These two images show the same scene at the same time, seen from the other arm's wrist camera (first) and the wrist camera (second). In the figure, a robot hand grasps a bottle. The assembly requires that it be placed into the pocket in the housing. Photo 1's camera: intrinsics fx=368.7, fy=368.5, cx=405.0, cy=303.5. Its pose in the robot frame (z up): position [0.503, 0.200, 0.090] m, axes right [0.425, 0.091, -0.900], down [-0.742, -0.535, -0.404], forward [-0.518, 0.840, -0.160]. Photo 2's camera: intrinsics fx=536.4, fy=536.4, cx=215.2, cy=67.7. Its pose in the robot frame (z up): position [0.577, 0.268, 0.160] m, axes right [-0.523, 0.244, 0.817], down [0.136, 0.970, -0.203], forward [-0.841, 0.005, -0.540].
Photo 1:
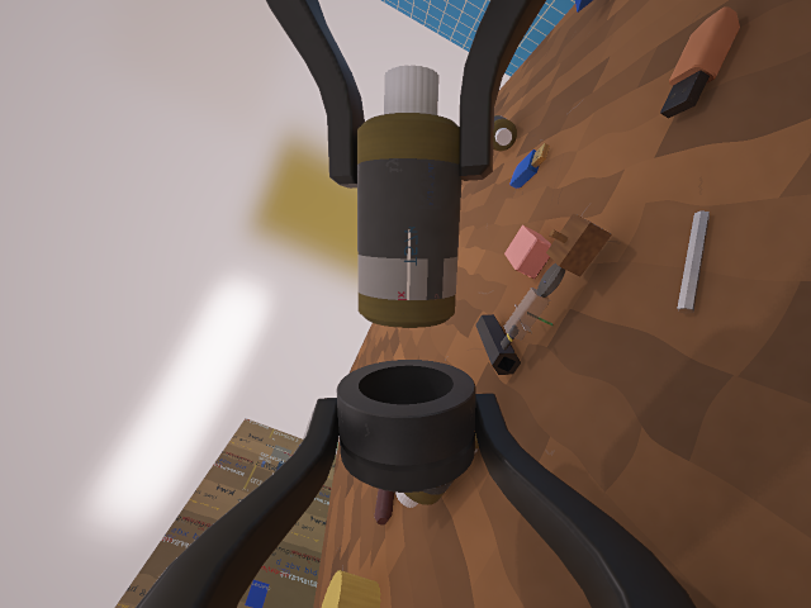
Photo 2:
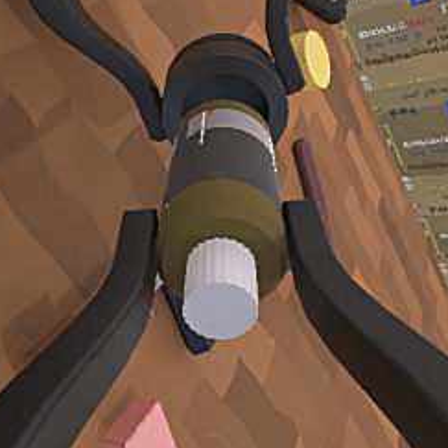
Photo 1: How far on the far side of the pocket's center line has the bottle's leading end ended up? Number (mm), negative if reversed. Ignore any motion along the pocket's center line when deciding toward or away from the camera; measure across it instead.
-2.8
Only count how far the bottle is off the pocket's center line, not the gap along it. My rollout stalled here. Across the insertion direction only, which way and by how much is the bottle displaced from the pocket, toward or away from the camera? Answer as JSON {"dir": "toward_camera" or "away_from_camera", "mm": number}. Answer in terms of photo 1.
{"dir": "toward_camera", "mm": 2.8}
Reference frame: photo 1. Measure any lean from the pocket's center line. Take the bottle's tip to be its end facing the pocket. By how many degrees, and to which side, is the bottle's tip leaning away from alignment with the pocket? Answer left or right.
3 degrees, left
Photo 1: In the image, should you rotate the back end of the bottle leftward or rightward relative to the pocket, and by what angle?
Leftward, 3°
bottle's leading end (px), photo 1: (406, 316)
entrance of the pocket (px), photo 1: (405, 382)
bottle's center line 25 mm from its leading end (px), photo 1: (408, 231)
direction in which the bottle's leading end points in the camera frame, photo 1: [-0.02, 0.98, 0.21]
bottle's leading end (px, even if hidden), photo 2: (223, 140)
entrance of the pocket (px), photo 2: (225, 114)
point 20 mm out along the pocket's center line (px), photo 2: (228, 143)
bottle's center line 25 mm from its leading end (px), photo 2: (222, 188)
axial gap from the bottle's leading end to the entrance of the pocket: 22.2 mm
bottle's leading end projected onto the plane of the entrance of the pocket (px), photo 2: (220, 107)
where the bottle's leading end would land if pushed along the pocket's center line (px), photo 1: (408, 386)
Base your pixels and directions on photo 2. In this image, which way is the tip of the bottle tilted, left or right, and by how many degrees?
Right, 3 degrees
